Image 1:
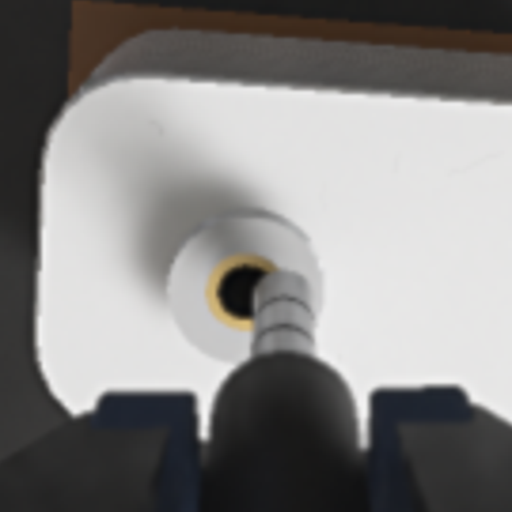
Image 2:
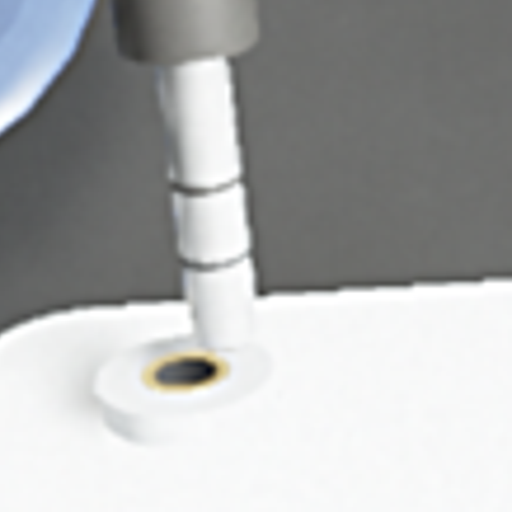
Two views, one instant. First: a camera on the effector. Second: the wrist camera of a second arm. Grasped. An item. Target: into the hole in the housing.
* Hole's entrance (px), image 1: (246, 292)
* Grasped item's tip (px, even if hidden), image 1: (284, 294)
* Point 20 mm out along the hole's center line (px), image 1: (240, 366)
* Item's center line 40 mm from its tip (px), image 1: (284, 479)
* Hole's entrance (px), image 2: (185, 372)
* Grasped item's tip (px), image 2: (225, 342)
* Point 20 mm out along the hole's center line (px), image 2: (159, 180)
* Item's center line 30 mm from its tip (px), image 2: (187, 41)
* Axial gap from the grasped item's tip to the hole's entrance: 0.25 cm
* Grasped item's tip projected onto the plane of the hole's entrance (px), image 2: (228, 365)
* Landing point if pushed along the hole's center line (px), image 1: (284, 286)
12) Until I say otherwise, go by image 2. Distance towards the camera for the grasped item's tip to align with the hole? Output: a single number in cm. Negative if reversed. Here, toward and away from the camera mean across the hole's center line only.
0.04
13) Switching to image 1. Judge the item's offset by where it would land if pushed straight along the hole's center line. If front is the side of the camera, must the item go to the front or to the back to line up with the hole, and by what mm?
To the back, 0.8 mm.
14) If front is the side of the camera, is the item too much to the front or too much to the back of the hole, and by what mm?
Too much to the front, 0.8 mm.
